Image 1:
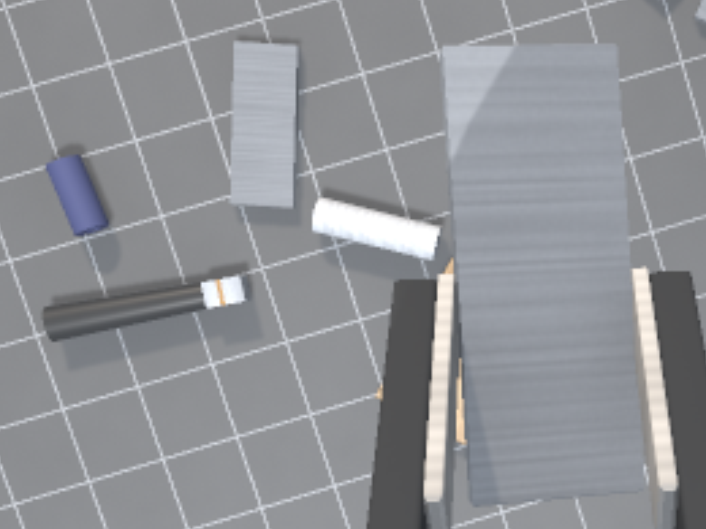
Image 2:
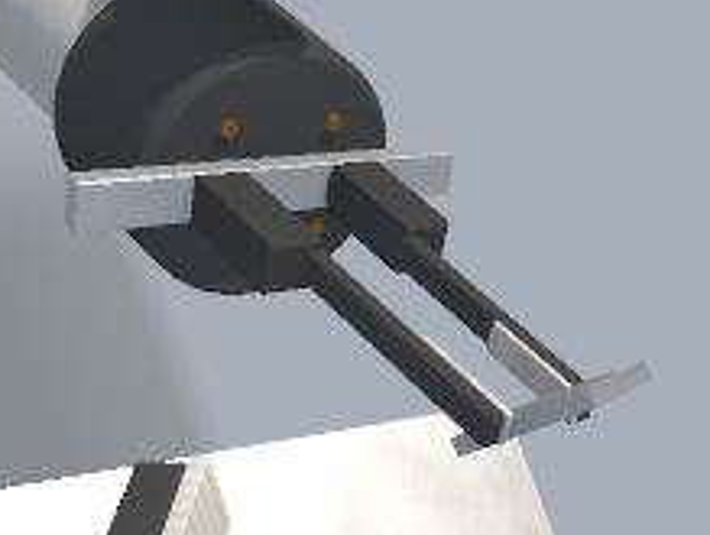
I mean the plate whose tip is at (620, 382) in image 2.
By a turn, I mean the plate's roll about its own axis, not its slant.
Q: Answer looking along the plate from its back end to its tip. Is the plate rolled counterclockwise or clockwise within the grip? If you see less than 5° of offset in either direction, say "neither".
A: Clockwise
